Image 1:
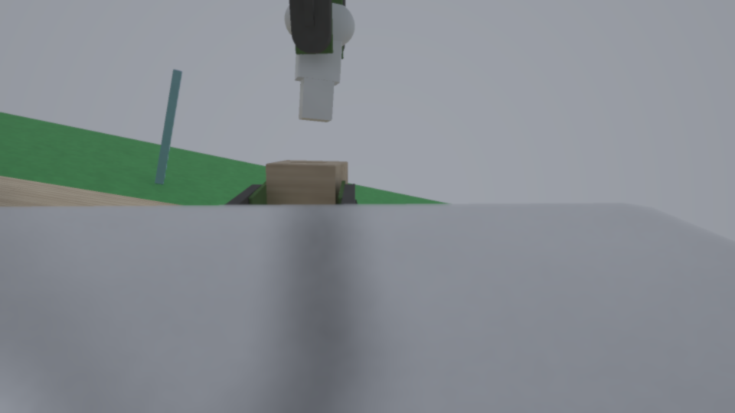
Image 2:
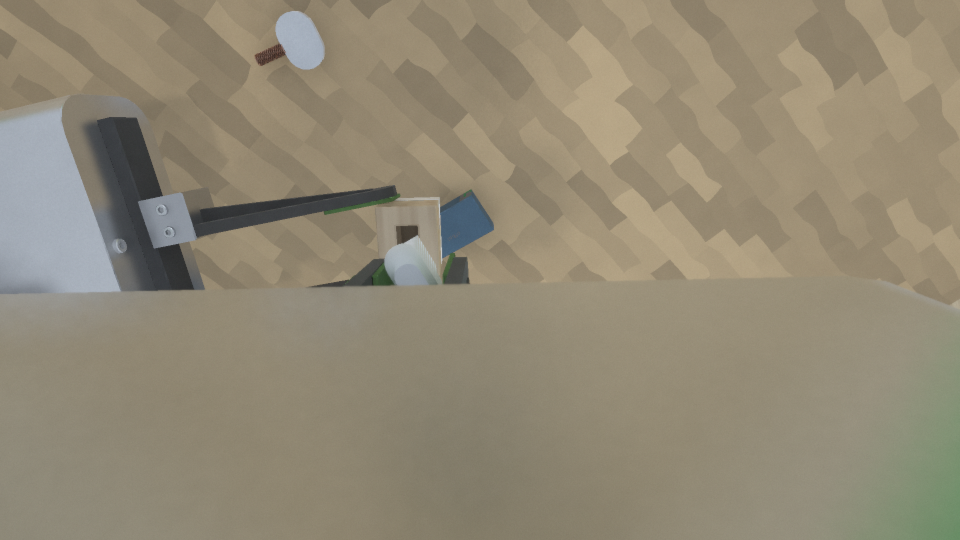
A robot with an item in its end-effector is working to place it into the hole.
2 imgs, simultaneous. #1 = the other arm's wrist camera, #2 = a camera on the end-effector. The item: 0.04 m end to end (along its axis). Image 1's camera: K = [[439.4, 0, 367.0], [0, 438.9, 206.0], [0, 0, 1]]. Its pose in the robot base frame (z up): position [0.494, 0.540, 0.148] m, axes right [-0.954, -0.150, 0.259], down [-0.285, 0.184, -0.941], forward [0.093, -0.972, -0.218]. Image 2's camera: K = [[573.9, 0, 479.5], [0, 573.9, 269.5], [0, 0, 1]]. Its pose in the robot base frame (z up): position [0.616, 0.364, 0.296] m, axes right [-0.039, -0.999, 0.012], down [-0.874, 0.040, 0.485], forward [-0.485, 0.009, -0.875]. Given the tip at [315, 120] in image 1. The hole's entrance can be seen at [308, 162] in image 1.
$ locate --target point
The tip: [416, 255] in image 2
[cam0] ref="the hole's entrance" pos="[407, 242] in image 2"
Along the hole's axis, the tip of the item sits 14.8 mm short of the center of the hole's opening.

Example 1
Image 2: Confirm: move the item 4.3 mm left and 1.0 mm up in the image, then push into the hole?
No. Tilt the item's rear end 6° left, pivoting on its tip. Roll it 28° clockwise, as seen from its rear end. Then make that move, and slide it straight in.
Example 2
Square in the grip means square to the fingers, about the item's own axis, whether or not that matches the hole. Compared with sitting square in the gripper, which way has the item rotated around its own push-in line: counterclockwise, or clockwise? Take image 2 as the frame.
It has rotated counterclockwise, by 28 degrees.
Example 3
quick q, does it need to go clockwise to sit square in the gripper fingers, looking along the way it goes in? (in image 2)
yes
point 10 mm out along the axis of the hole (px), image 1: [308, 133]
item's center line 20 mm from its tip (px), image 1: [318, 63]
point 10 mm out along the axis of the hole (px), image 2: [404, 248]
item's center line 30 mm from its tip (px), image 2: [419, 283]
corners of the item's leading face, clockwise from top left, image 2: [398, 246], [417, 235], [434, 263], [415, 273]
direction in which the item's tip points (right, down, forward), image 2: [-0.13, -0.27, 0.95]
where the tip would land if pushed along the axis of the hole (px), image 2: [420, 245]
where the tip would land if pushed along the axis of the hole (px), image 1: [315, 161]
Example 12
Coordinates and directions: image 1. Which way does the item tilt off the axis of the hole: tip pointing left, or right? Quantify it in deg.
left, 3°
